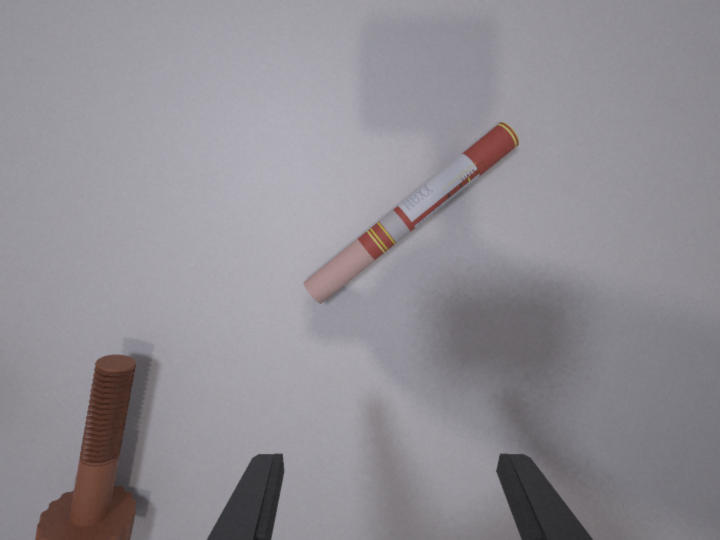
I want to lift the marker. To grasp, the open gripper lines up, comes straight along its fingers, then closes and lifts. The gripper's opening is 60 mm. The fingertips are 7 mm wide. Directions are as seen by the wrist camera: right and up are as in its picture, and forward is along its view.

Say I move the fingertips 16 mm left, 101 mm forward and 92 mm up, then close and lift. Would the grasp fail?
Yes.
